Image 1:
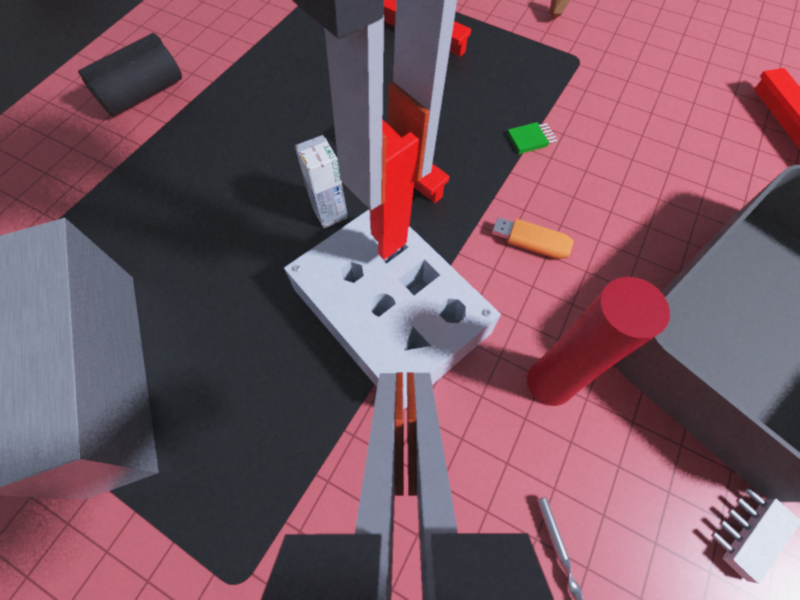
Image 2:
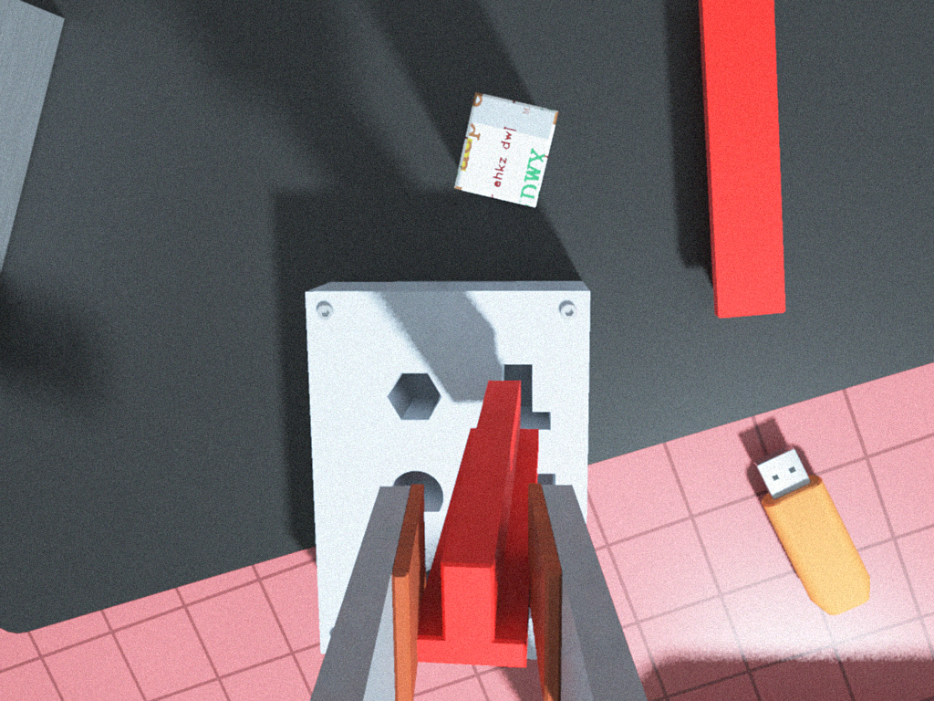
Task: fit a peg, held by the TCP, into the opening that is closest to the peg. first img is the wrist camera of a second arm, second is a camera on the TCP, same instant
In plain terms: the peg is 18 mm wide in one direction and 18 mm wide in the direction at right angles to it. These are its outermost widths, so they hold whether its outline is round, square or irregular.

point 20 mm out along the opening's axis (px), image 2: (516, 415)
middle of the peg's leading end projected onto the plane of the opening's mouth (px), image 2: (505, 403)
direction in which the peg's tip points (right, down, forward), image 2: [0.10, -0.27, 0.96]
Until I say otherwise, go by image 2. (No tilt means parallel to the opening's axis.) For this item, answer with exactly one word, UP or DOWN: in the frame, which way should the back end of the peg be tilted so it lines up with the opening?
UP
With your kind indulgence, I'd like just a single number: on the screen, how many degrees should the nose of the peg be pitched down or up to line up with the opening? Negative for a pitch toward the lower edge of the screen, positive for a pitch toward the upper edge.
-6°
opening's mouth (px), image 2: (517, 397)
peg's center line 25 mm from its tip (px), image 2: (497, 450)
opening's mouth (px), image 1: (388, 245)
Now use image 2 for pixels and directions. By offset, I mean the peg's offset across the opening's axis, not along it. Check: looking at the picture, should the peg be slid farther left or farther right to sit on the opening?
Farther right
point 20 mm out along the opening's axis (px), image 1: (387, 227)
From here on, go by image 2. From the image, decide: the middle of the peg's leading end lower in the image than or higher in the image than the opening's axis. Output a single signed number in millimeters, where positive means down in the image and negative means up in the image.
+1.8
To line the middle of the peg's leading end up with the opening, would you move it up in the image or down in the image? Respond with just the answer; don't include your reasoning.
up
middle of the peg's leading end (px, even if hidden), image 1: (385, 241)
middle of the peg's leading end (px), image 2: (504, 413)
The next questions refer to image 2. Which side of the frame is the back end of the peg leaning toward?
Left
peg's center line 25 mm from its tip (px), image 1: (385, 219)
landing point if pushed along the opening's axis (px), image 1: (386, 250)
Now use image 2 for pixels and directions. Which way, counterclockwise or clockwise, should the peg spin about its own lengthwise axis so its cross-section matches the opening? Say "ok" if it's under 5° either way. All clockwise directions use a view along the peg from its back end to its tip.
ok
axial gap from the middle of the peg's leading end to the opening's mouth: 10.6 mm
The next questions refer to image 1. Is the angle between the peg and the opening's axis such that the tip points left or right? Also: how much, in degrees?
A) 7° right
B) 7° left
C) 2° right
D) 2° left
D
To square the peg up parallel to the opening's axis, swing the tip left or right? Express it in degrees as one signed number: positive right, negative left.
+2
